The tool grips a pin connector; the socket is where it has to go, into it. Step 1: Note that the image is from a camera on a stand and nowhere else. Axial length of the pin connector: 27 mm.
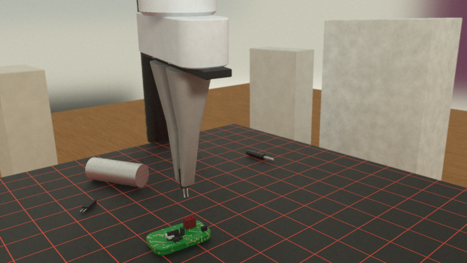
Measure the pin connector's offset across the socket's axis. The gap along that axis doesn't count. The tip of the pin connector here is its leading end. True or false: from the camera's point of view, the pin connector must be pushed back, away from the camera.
True

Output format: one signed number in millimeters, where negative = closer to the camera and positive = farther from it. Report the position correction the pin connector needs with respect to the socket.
4.9

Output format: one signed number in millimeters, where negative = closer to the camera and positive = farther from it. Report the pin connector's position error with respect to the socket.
-4.9

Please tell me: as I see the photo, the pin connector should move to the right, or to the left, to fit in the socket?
To the right
